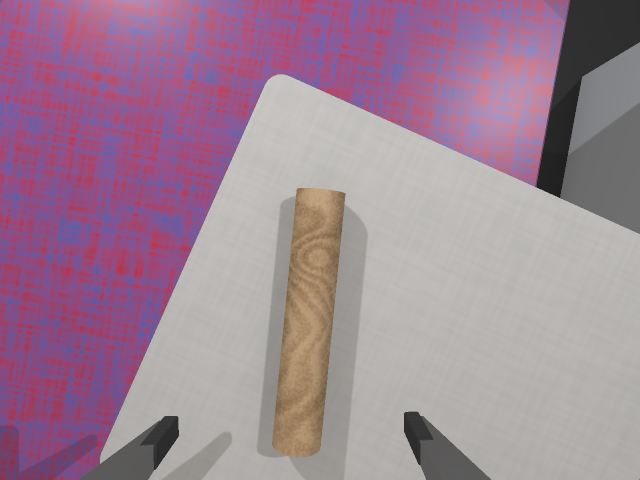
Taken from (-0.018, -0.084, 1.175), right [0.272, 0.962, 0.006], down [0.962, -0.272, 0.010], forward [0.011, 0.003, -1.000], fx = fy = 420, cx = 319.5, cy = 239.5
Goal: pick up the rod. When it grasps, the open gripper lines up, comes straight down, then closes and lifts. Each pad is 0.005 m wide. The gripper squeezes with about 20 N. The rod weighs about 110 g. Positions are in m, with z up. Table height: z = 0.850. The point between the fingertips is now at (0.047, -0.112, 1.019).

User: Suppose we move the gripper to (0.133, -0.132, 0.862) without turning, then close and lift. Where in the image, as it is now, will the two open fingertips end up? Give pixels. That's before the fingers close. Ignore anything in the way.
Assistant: (254, 448) and (366, 446)

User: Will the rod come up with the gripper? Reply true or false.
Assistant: false

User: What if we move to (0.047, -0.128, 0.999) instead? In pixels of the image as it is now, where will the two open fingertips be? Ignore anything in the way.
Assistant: (157, 415) and (357, 411)

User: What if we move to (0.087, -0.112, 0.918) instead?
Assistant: (250, 413) and (387, 411)
